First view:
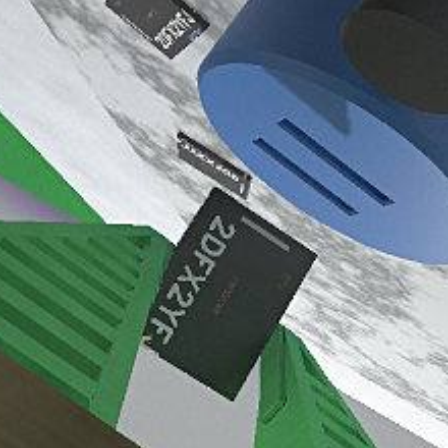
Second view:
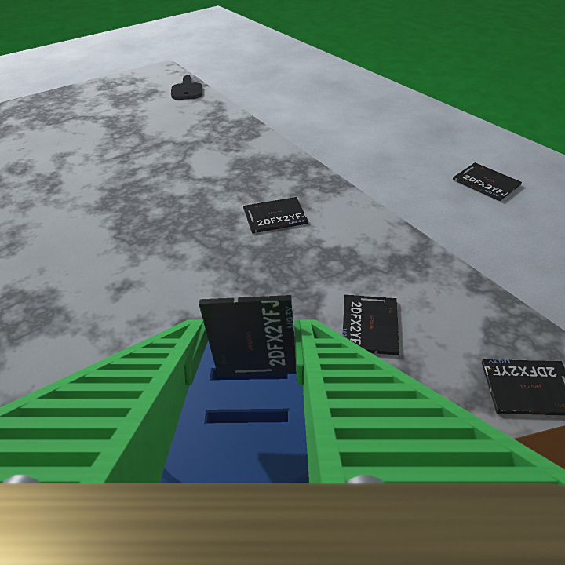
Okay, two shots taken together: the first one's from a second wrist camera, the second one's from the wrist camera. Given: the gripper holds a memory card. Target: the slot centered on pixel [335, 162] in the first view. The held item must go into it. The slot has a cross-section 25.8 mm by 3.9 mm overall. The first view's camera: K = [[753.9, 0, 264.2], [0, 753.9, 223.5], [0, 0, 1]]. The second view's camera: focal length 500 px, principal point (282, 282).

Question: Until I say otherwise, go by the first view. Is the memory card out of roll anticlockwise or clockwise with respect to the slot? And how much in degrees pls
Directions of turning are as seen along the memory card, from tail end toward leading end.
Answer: 0 degrees
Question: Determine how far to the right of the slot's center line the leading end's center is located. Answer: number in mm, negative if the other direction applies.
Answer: -4.9
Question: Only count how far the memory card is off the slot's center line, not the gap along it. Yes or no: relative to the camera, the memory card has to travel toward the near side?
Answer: Yes
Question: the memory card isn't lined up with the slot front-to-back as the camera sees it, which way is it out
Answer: back, away from the camera
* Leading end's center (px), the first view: (265, 221)
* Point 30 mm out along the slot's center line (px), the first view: (250, 293)
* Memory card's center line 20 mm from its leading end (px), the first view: (211, 311)
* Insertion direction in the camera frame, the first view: [0.54, -0.80, 0.26]
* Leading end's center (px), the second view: (257, 372)
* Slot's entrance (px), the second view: (247, 416)
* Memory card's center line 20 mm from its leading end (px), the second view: (250, 329)
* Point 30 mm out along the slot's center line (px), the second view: (239, 358)
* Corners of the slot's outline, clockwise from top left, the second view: (207, 411), (287, 410), (288, 421), (206, 422)
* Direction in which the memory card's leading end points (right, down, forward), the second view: [0.07, 0.72, 0.69]
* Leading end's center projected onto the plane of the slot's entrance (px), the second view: (260, 401)
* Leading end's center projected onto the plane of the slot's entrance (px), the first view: (309, 156)
